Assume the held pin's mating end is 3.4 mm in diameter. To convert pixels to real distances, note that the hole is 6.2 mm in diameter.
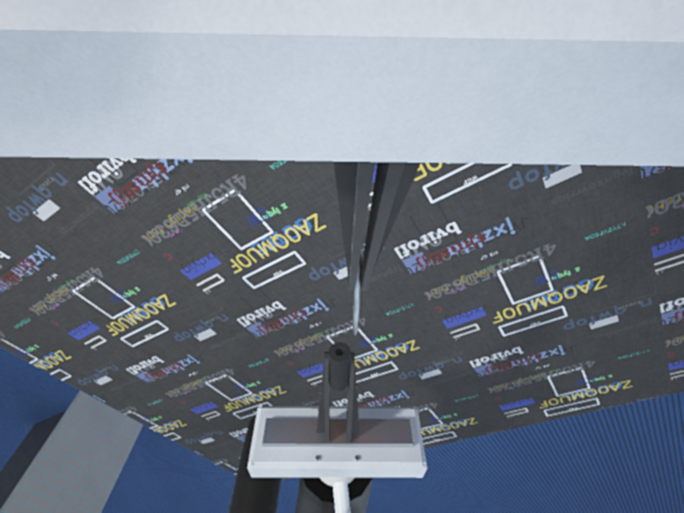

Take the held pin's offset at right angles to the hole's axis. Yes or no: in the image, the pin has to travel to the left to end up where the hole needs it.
Yes
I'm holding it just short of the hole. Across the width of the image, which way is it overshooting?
To the right.
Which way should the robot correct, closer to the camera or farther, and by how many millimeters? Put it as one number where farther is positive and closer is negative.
+2 mm
